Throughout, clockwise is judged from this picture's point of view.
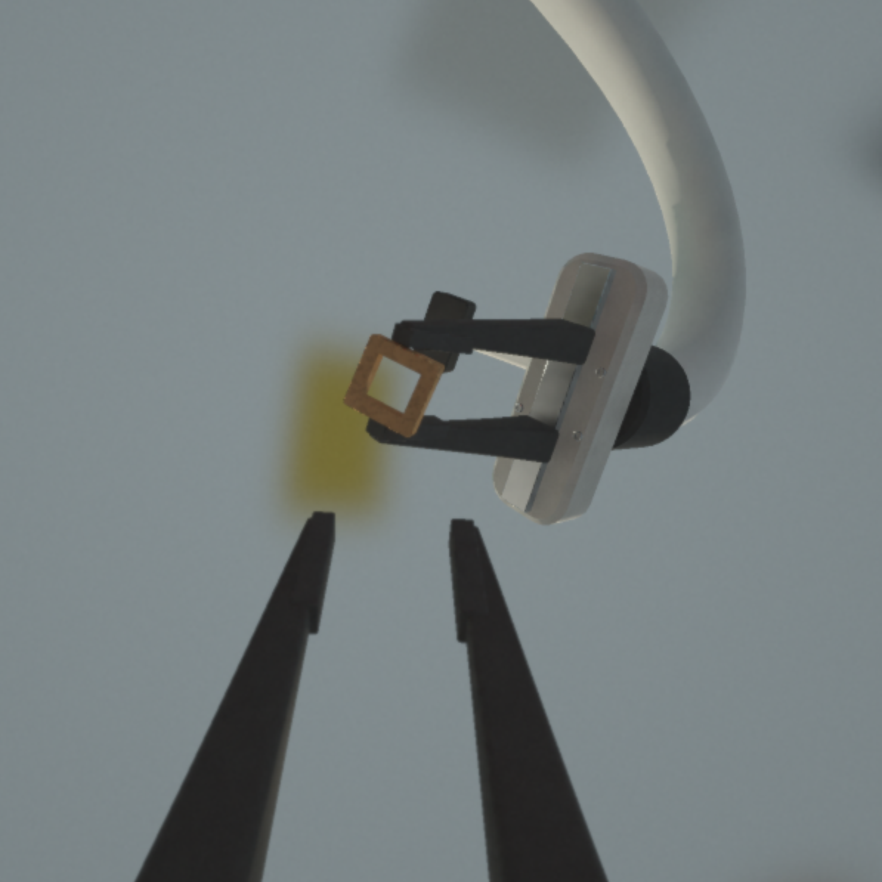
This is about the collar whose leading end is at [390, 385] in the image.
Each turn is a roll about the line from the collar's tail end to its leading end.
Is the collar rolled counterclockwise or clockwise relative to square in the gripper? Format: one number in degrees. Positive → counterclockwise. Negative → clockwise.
-7

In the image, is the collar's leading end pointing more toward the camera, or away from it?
Toward
